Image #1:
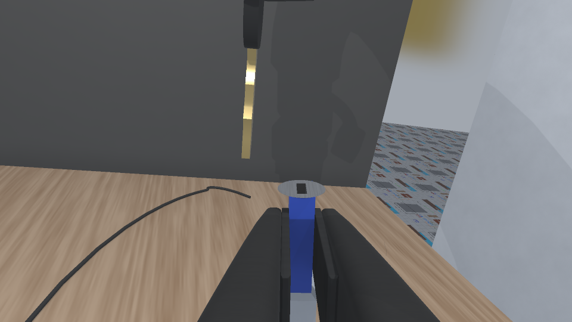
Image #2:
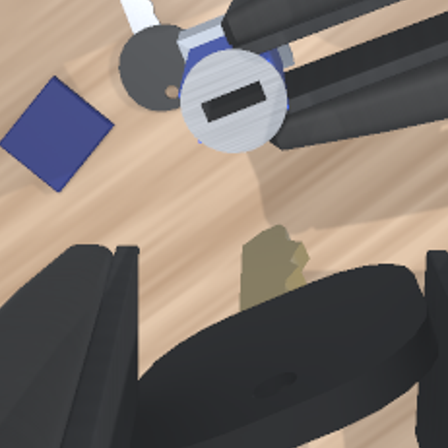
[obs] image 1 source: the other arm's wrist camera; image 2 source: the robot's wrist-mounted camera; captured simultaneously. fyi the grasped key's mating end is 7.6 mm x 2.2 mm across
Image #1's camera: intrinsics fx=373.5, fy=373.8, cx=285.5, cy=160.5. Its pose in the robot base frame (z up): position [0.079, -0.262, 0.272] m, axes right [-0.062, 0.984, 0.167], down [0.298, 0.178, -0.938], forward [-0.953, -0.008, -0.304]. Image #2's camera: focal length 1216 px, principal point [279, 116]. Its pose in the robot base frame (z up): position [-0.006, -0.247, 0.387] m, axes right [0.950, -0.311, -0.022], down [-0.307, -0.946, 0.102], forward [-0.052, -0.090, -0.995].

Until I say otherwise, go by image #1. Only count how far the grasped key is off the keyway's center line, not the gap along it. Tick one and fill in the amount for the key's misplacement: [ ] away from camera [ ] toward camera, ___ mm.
Away from camera, 1 mm

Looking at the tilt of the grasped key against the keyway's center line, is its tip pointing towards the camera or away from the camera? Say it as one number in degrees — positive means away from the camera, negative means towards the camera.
1

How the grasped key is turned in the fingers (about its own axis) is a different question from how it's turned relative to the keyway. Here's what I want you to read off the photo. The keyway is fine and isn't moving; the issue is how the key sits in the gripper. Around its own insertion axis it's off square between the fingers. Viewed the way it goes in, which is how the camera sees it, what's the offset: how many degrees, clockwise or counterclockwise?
25 degrees counterclockwise

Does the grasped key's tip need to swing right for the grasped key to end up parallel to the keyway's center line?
Yes

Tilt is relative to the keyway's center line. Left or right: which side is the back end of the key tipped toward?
Right
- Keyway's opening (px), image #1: [301, 188]
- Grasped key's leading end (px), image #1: [245, 157]
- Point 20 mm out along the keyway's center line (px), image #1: [303, 118]
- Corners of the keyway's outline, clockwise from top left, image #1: [296, 183], [305, 183], [307, 194], [297, 193]
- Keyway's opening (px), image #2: [233, 101]
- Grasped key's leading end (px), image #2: [274, 235]
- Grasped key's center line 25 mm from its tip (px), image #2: [277, 299]
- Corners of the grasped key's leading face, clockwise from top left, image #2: [262, 231], [279, 223], [286, 240], [269, 247]
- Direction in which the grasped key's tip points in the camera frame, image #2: [-0.02, -0.17, 0.99]
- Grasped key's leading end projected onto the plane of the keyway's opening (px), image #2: [272, 212]
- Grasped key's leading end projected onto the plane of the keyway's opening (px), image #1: [246, 186]
